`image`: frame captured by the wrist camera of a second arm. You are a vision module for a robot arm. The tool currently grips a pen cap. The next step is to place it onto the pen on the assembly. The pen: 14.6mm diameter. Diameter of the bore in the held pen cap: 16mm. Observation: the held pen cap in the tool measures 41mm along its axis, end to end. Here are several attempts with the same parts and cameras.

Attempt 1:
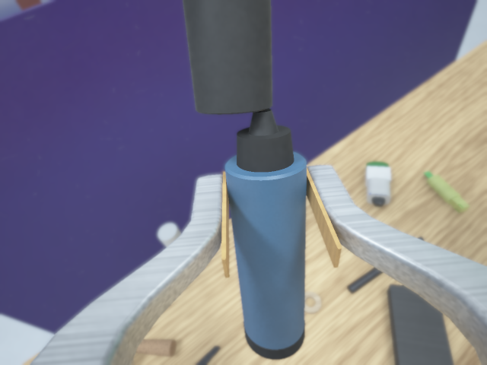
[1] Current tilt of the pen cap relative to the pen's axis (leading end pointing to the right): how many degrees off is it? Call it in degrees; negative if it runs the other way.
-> -1.6

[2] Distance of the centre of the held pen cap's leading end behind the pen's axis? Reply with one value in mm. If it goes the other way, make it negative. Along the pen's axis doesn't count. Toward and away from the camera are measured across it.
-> 2

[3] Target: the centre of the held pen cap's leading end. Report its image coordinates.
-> [234, 108]

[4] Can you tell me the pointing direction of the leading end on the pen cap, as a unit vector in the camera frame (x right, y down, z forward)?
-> [0.06, 0.92, 0.39]

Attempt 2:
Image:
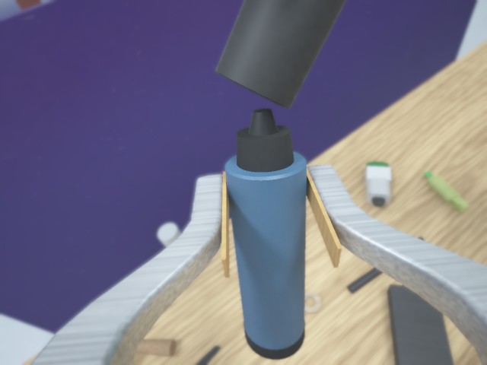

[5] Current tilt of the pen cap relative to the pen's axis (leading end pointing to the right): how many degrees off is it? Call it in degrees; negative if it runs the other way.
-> -30.1

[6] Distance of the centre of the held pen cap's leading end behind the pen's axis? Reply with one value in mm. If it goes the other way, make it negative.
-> -1

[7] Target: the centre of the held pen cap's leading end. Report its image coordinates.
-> [252, 90]

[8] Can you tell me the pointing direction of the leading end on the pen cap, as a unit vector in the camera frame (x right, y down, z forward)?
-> [-0.43, 0.84, 0.32]

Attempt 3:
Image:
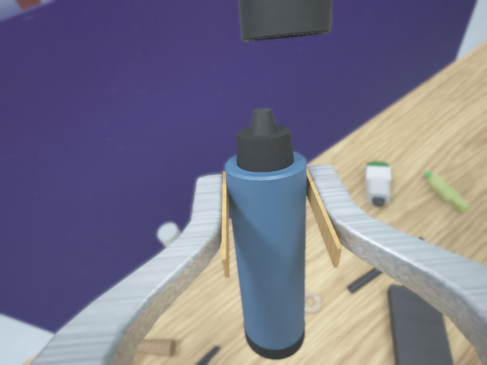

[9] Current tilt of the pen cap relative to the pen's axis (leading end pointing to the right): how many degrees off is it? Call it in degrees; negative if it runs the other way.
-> 0.0

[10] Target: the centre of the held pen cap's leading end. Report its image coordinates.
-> [285, 37]

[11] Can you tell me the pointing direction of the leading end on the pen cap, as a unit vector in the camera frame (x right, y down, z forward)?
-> [0.08, 0.90, 0.43]

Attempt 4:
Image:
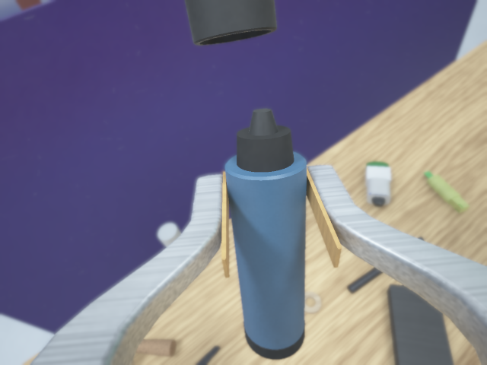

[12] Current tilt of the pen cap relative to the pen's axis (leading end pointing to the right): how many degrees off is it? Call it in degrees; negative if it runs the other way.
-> 4.3

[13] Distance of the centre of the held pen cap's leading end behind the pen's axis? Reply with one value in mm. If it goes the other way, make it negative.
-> 3

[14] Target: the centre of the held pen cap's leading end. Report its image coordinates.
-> [235, 37]

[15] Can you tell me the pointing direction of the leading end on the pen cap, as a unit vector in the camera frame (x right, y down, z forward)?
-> [0.16, 0.91, 0.38]

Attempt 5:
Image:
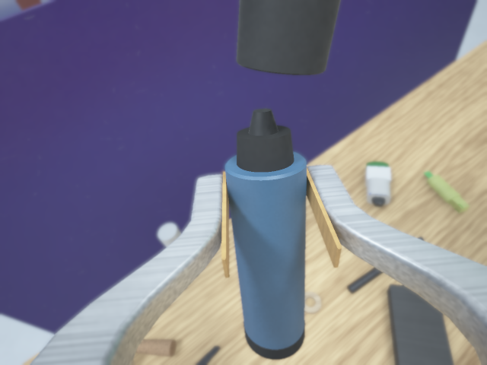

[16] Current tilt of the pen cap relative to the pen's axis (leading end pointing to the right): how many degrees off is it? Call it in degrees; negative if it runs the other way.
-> -9.5

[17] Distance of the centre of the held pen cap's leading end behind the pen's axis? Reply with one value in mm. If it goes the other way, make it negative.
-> -3

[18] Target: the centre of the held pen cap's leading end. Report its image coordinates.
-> [280, 65]

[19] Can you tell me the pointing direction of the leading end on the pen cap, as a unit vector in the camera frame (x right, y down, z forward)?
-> [-0.07, 0.84, 0.53]

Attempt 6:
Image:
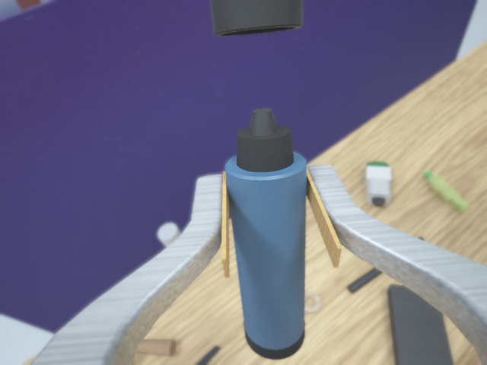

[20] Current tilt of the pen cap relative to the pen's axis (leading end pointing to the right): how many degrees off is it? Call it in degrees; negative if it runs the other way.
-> 0.0

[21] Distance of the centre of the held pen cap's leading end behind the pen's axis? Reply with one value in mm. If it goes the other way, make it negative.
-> 0

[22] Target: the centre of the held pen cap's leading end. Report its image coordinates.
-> [257, 31]

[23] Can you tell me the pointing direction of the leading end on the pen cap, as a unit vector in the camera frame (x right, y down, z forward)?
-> [0.08, 0.90, 0.43]

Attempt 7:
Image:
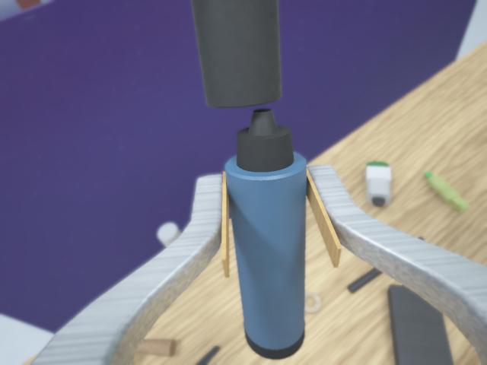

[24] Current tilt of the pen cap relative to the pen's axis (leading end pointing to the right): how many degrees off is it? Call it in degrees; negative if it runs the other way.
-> 0.7

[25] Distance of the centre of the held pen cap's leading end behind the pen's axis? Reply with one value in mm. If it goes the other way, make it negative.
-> 4

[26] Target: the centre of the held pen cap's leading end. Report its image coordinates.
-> [243, 100]

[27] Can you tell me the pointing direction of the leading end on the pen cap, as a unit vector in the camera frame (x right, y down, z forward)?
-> [0.10, 0.90, 0.42]

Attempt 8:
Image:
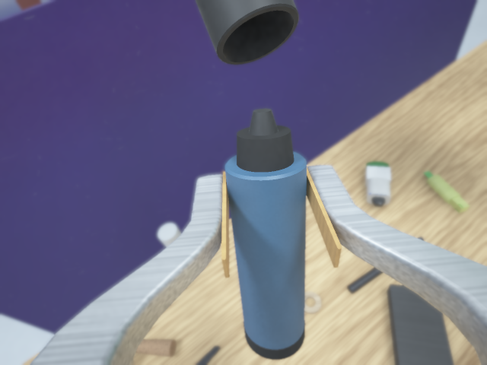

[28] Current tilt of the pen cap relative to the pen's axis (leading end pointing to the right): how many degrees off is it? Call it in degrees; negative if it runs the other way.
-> 18.6

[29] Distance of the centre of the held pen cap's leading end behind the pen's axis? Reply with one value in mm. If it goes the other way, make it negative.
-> 0

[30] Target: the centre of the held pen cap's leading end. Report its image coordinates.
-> [258, 39]

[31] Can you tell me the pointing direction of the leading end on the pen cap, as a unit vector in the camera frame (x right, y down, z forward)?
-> [0.37, 0.93, -0.06]
